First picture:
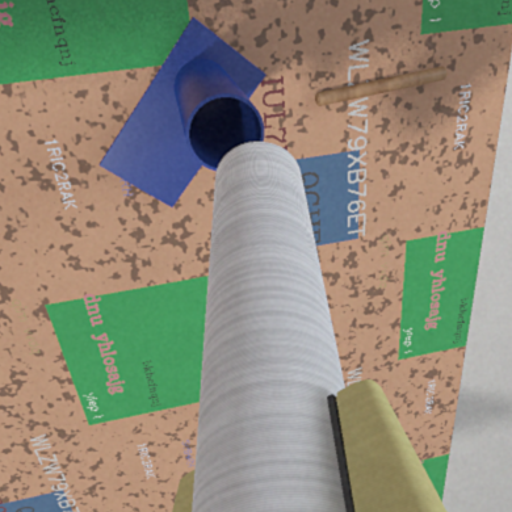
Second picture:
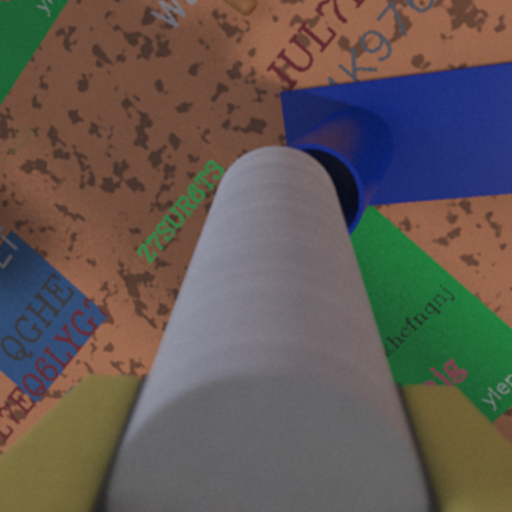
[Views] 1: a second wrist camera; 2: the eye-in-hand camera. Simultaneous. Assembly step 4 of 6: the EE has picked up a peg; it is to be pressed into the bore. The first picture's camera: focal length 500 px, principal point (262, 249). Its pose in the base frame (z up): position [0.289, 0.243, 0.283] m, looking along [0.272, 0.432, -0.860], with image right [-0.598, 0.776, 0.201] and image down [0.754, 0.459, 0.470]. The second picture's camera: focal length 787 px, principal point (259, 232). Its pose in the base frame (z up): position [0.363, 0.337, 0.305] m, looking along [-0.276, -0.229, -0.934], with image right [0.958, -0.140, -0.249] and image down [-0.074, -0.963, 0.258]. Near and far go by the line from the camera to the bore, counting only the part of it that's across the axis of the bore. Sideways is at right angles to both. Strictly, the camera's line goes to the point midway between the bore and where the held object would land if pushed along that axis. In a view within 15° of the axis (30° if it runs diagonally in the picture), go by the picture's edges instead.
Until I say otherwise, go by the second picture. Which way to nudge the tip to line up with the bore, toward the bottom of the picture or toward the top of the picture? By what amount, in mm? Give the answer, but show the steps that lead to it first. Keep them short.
Tip at (276, 206), bore at (309, 198)
Gap along the axis ≈ 39.4 mm
Pushed straight in, it lands at (308, 173)
Its miss has a component of 24.5 px toward the top of the picture
Scale that way ≈ 3.55 px/mm
Offset = 24.5 / 3.55 = 6.9 mm
So: Down, 6.9 mm
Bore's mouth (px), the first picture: (225, 134)
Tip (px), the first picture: (258, 181)
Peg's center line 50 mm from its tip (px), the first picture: (265, 284)
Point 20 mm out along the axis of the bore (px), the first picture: (233, 149)
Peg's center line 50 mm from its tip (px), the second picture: (274, 275)
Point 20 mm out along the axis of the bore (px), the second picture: (294, 215)
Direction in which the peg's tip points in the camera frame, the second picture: [0.03, -0.27, 0.96]
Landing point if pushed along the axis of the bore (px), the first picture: (238, 145)
